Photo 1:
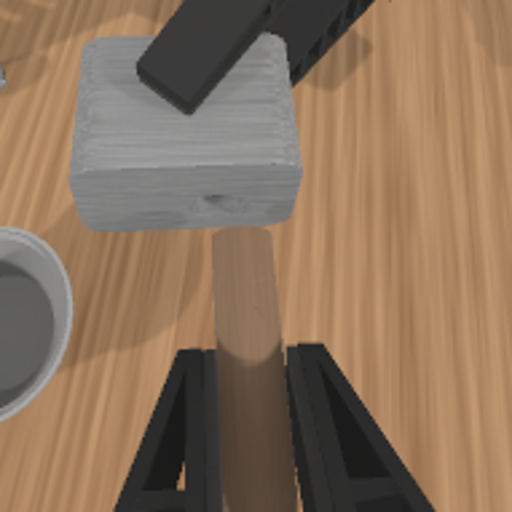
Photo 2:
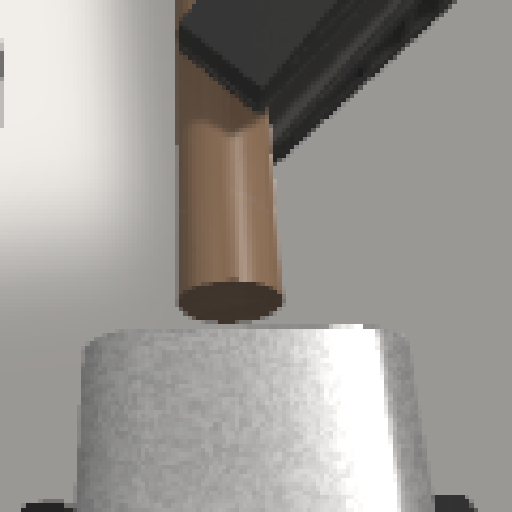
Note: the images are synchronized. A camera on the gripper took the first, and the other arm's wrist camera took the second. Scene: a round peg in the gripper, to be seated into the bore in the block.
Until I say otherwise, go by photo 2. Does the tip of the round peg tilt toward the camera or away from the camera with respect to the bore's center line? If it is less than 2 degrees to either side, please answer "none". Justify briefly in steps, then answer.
Tip at [230, 302]
20 mm back along its center line: [221, 106]
If it were straight, that would be at [221, 106]
The difference has a component of 0.0 px away from the camera
At about 4.89 px/mm, that's 0.0 / 4.89 = 0.0 mm
Its tail end leans asin(0.0 / 20) = 0° that way
Final answer: none
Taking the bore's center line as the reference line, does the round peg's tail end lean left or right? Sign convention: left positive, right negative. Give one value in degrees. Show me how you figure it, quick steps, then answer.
Tip at [230, 302]
20 mm back along its center line: [221, 106]
If it were straight, that would be at [221, 106]
The difference has a component of 0.0 px right
At about 9.3 px/mm, that's 0.0 / 9.3 = 0.0 mm
Its tail end leans asin(0.0 / 20) = 0° that way
Final answer: 0
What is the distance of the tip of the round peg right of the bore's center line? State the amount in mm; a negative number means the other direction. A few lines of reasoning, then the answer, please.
Tip at [230, 302], bore at [207, 383]
Gap along the axis ≈ 5.7 mm
Pushed straight in, it lands at [233, 370]
Its miss has a component of 26.5 px right
Scale that way ≈ 11.07 px/mm
Offset = 26.5 / 11.07 = 2.4 mm
Final answer: 2.4
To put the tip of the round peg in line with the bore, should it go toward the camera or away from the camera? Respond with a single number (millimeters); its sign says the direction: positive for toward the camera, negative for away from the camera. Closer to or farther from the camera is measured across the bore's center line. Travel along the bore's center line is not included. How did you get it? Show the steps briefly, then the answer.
Photo 2: tip at [230, 302], bore at [207, 383]
Photo 1: tip at [241, 236], bore at [219, 206]
Let g be the gap along the axis, d the offset away from photo 2's camera, and s the offset to the right in photo 2
s ≈ 2.4 mm
In photo 2 it looks 6.4 mm out along the axis: 0.95 g - 0.3 d = 6.4
In photo 1 it looks 3.4 mm across the axis (right is positive): -1.0 d + 0.08 s = 3.4
Solving: g = 5.7 mm, d = -3.2 mm
Final answer: -3.2
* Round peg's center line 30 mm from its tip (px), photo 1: [258, 476]
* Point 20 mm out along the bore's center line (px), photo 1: [225, 342]
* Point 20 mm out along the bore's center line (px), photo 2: [201, 172]
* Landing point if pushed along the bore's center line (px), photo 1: [238, 200]
